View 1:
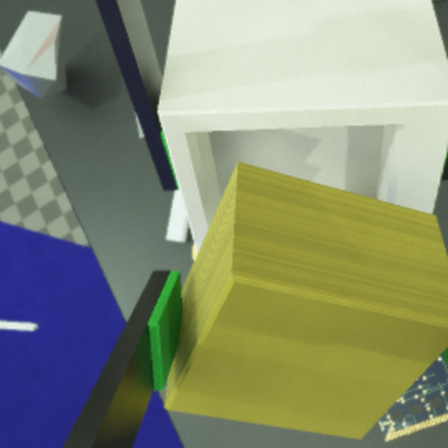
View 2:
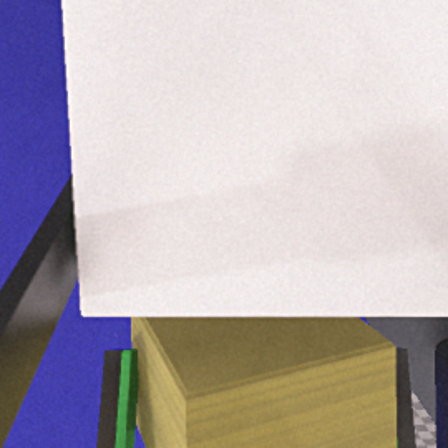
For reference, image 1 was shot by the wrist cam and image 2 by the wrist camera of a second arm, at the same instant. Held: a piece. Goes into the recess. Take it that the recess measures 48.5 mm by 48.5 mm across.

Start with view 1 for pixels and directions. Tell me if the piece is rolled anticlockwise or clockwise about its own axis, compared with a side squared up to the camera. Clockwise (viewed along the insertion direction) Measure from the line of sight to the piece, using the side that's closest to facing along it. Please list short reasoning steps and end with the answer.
Across its leading end, its midline runs from x=209, y=233 to x=385, y=274
Square to the camera, that would run from x=206, y=259 to x=395, y=249
So it's rolled about 24° clockwise
Final answer: Clockwise
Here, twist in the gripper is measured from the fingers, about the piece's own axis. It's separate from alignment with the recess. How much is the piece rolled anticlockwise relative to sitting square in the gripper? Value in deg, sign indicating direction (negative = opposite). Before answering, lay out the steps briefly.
Across its leading end, its midline runs from x=209, y=233 to x=385, y=274
Square in the fingers, that would run from x=206, y=258 to x=395, y=251
So it's rolled about 22° clockwise
Final answer: -22
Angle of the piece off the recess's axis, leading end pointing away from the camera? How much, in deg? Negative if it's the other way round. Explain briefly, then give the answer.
If it were straight, the piece would be seen about 58° from end-on
It's seen about 49° from end-on
Its back end leans 58 - 49 = 9° nearer to the camera, so its leading end points further from the camera
Final answer: 9
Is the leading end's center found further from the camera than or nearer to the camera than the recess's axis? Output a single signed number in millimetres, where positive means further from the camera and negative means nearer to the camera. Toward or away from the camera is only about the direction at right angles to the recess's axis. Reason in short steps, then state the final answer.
View 1: leading end at x=300, y=254, recess at x=298, y=195
View 2: leading end at x=252, y=318, recess at x=252, y=233
Let g be the gap along the axis, d the offset away from view 1's camera, and s the offset to the right in view 1
s ≈ 0.0 mm
In view 1 it looks 14.5 mm out along the axis: 0.79 g + 0.61 d = 14.5
In view 2 it looks 19.3 mm out along the axis: 0.89 g - 0.46 d = 19.3
Solving: g = 20.3 mm, d = -2.6 mm
Final answer: -2.6
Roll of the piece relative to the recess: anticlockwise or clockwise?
Clockwise
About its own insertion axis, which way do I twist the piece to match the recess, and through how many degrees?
Counterclockwise, through 24 degrees.
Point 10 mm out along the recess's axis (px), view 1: x=299, y=226
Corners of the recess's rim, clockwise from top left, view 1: x=194, y=137, x=397, y=129, x=382, y=241, x=219, y=247
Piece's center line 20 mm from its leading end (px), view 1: x=304, y=323
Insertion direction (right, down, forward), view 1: [-0.03, -0.76, 0.65]
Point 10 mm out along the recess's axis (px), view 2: x=252, y=272
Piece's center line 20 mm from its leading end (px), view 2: x=253, y=400
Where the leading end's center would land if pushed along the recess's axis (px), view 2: x=252, y=239
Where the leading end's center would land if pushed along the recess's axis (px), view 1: x=298, y=189
